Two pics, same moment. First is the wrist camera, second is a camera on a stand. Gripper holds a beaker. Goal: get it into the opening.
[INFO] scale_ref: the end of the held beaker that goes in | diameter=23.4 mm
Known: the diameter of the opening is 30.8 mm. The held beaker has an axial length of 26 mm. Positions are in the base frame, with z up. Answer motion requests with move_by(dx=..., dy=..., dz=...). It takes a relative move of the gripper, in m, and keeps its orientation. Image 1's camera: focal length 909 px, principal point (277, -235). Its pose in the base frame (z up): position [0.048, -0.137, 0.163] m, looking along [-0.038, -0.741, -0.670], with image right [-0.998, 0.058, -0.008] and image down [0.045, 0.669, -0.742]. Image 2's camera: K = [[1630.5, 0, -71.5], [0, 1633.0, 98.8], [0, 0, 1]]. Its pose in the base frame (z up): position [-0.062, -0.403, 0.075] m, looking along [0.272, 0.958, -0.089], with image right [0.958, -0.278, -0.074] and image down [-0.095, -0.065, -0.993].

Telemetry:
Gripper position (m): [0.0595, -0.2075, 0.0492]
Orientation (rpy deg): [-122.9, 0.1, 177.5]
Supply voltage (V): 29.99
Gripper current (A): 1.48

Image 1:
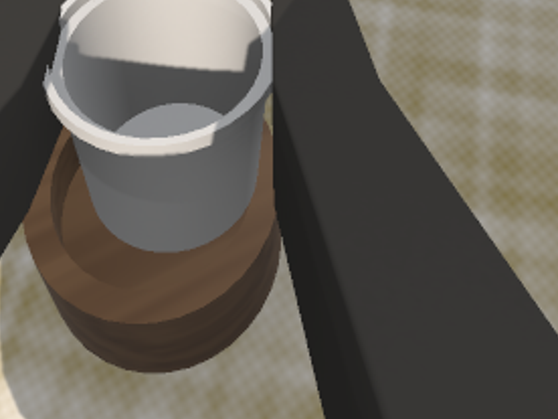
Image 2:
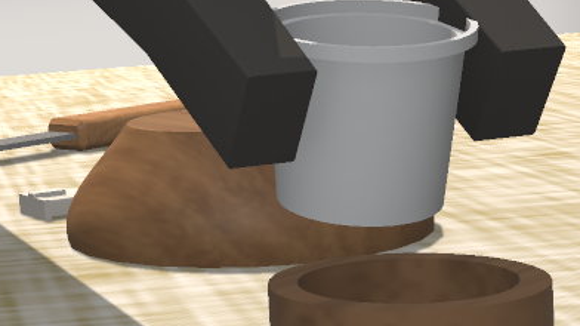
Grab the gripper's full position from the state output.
[0.0595, -0.2075, 0.0492]

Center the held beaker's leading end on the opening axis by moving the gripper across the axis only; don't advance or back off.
move_by(dx=0.0045, dy=-0.0043, dz=0.0000)
